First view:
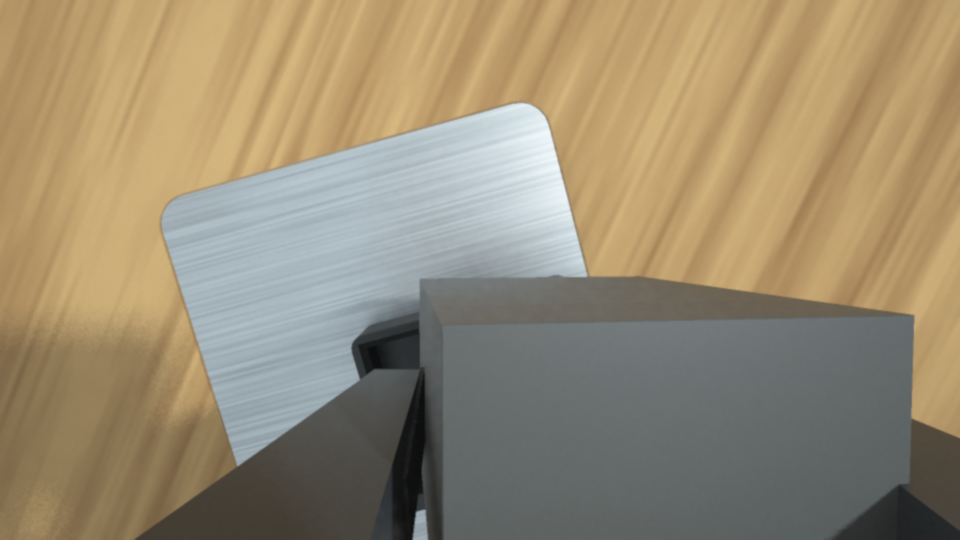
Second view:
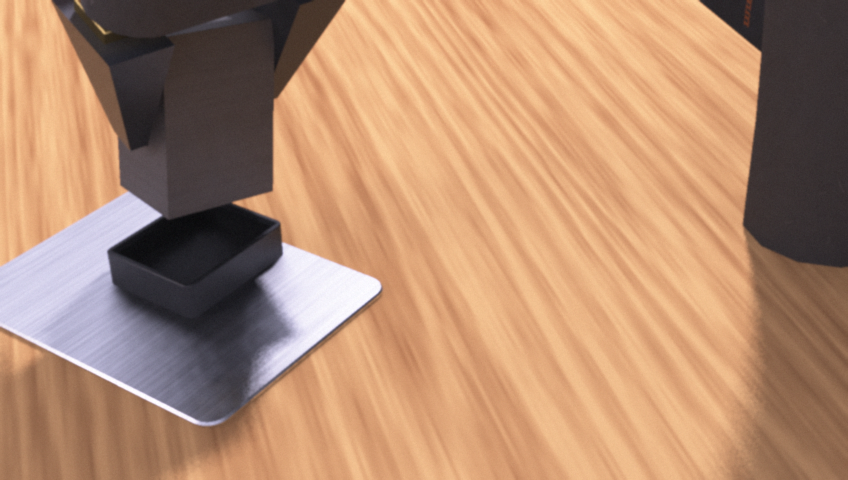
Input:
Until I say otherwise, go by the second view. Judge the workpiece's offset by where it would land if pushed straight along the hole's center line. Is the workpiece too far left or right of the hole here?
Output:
right
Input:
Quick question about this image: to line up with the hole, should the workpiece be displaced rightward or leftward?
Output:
It should be displaced leftward.
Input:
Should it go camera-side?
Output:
Yes.
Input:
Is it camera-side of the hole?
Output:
No.
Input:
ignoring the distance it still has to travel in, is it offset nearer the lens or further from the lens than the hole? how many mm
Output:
further from the lens, 17.0 mm
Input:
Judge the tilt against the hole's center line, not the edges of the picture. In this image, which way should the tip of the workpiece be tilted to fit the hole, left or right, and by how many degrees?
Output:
Right, 5.3 degrees
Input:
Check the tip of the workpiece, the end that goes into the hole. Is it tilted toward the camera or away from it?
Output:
Toward the camera
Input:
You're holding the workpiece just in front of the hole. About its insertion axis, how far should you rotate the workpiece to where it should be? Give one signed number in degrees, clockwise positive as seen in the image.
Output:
-15.3°
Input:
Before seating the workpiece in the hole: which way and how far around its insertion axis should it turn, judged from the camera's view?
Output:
counterclockwise 15.3°
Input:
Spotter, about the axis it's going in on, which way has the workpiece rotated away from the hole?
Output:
Clockwise
